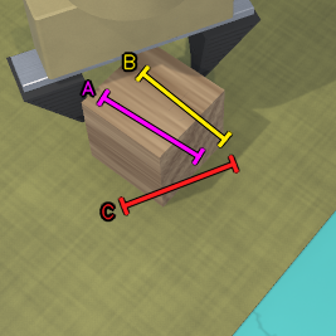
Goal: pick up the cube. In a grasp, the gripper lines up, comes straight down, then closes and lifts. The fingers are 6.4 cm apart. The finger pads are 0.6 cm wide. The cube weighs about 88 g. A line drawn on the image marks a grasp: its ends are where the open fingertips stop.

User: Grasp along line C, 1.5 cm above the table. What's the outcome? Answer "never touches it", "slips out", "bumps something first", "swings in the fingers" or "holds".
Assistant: slips out
